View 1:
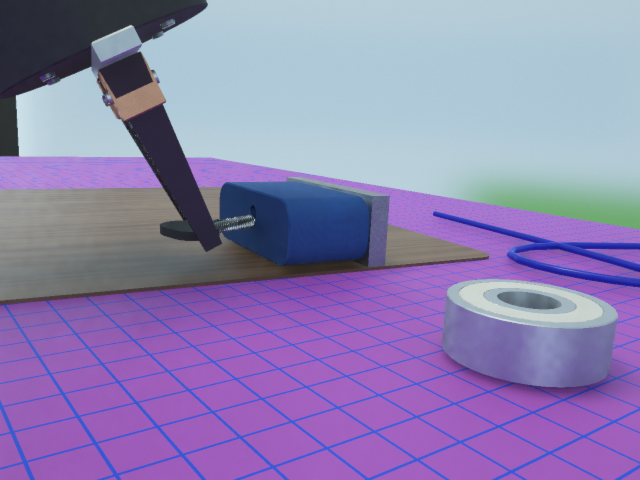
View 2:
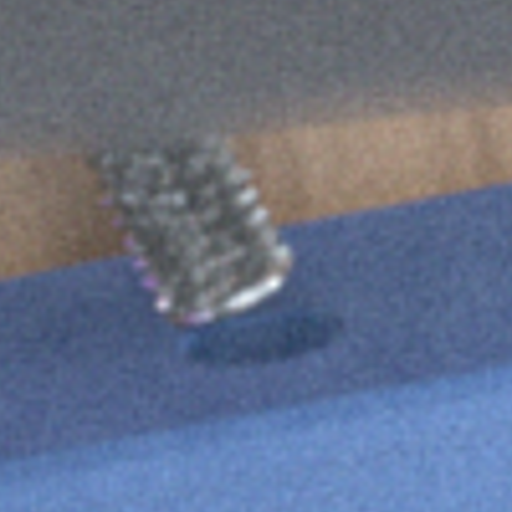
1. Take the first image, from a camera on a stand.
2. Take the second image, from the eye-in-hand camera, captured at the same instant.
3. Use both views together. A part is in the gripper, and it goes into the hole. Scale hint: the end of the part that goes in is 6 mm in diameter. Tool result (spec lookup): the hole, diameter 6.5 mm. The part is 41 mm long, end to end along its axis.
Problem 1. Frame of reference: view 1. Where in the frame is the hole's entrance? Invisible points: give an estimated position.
[252, 212]

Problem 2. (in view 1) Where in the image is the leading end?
[251, 221]

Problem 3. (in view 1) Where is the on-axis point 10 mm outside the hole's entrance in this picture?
[231, 213]

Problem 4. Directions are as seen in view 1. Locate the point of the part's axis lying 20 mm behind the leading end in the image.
[213, 226]

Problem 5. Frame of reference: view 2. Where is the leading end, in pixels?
[231, 294]

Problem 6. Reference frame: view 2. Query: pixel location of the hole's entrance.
[260, 337]

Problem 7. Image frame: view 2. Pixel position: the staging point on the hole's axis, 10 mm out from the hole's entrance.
[214, 95]

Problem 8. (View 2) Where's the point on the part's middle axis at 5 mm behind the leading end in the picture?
[176, 188]

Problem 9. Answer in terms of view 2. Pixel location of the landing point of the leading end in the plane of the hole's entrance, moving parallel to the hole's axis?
[235, 316]

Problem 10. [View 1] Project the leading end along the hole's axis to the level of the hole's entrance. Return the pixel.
[253, 221]

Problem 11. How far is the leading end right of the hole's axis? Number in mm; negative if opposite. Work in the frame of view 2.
-0.8

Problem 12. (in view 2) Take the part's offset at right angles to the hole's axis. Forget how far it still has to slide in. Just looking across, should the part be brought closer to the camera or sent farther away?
closer

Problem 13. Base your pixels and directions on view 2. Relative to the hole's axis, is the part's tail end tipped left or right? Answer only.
Left

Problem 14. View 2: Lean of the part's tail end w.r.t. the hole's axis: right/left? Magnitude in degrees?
16.7° left

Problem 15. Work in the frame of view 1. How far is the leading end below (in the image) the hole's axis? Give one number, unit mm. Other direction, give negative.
3.7
